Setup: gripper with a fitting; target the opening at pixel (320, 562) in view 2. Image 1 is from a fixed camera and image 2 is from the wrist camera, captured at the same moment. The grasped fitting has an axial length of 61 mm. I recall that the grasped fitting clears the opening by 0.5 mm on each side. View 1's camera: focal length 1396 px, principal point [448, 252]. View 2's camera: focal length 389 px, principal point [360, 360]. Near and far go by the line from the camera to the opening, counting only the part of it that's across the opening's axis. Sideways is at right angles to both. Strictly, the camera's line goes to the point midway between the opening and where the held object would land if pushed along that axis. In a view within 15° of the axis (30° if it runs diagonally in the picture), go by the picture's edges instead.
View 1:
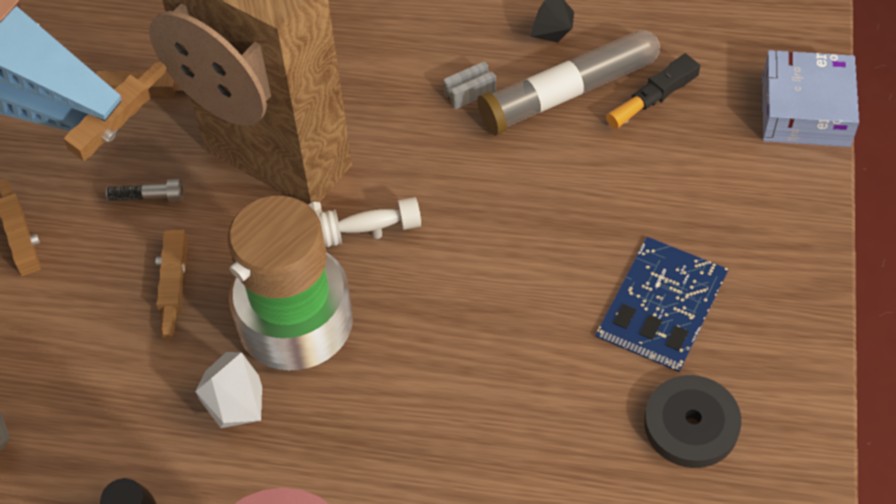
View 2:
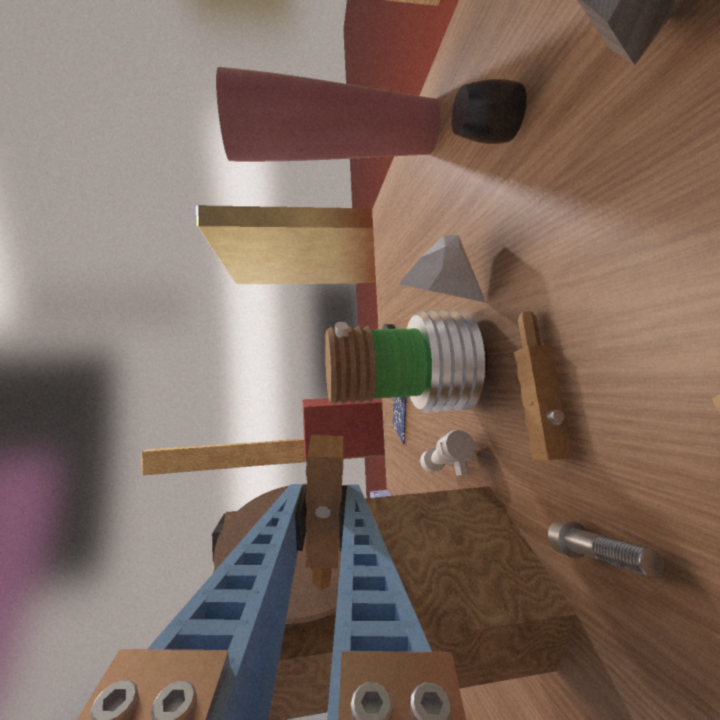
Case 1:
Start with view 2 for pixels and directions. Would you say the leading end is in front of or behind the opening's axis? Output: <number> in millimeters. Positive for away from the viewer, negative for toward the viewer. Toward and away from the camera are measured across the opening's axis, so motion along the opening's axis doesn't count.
-12.5

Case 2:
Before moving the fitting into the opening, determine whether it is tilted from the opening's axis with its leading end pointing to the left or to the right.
left

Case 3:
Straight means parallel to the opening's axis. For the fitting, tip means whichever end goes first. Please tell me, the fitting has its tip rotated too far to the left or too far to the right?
Too far to the left.

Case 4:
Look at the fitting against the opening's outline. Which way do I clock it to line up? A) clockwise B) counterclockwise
B

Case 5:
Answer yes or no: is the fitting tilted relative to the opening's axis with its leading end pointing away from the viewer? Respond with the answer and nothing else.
yes
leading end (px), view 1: [162, 65]
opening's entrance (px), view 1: [187, 71]
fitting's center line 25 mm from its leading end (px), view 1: [126, 99]
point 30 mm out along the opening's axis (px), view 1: [146, 112]
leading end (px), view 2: [321, 584]
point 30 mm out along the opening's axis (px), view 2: [318, 501]
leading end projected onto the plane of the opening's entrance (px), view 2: [321, 591]
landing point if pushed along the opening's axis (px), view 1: [167, 60]

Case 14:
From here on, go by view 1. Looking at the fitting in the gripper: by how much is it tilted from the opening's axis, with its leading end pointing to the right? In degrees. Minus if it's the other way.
1.2
